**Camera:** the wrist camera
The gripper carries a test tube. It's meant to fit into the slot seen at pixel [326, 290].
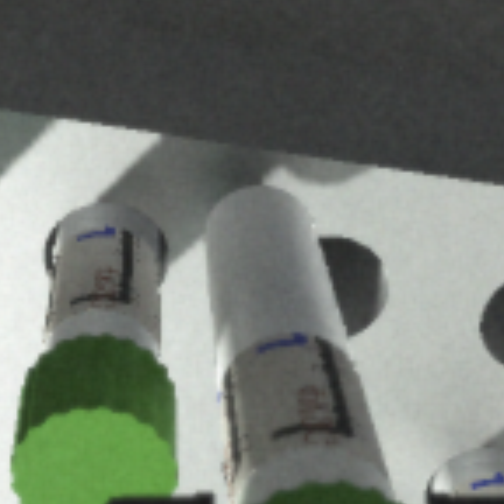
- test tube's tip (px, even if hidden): [258, 233]
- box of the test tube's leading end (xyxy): [208, 187, 308, 278]
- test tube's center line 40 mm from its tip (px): [297, 430]
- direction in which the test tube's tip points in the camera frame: [0.00, -0.33, 0.94]
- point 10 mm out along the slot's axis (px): [337, 337]
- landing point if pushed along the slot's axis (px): [254, 206]
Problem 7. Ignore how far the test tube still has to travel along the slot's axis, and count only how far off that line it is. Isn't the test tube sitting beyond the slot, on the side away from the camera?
No
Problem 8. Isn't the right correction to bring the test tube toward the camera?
No
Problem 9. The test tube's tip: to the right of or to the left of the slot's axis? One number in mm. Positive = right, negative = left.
-6
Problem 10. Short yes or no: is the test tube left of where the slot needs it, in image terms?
Yes
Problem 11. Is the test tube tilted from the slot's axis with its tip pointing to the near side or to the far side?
far side
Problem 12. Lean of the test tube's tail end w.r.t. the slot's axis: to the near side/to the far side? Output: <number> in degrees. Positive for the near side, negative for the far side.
5
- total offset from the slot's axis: 14 mm
